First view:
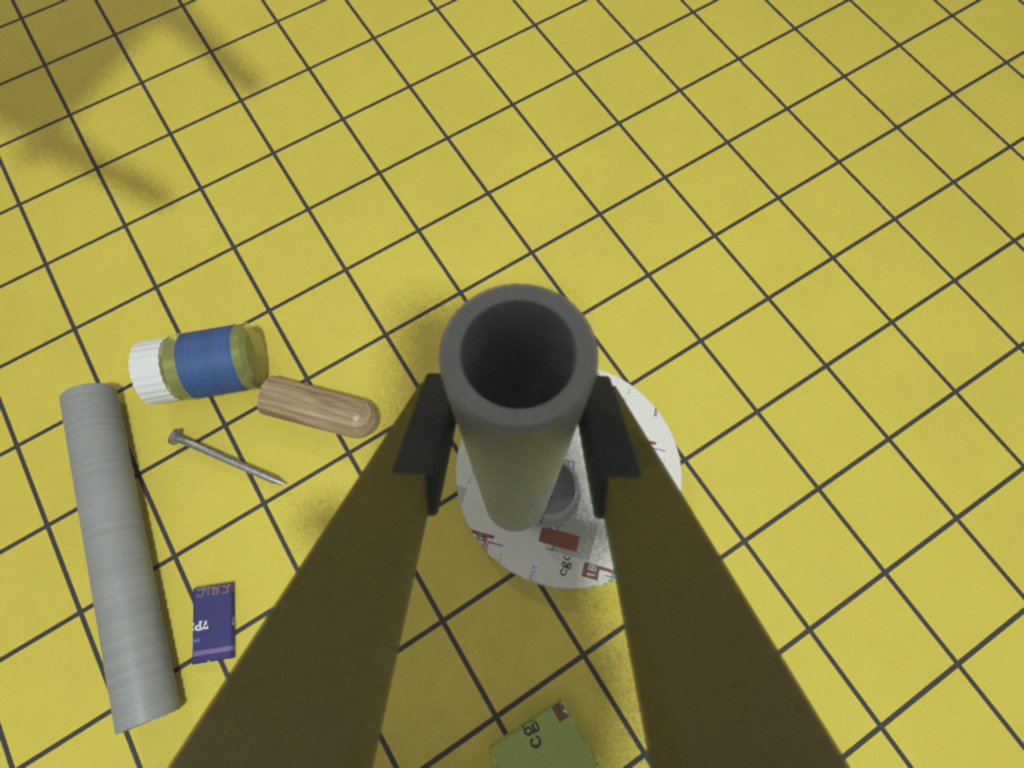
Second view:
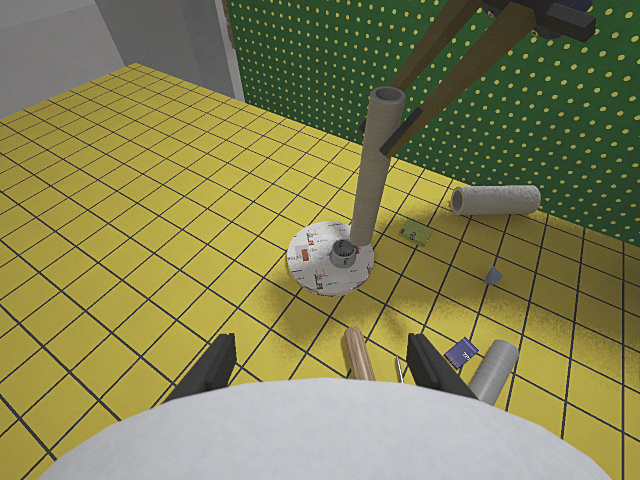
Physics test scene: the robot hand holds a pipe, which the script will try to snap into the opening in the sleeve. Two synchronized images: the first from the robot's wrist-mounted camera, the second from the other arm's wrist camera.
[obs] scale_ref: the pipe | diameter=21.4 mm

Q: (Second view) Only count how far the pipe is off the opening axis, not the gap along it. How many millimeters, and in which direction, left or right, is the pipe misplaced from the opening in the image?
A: 14.9 mm, right
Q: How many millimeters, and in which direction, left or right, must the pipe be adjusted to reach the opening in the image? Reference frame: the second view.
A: 14.9 mm, left
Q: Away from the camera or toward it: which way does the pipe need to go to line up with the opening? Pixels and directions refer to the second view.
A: away
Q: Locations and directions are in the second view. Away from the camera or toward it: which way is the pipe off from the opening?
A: toward
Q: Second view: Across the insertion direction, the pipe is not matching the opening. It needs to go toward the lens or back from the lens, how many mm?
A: Back from the lens, 4.6 mm.
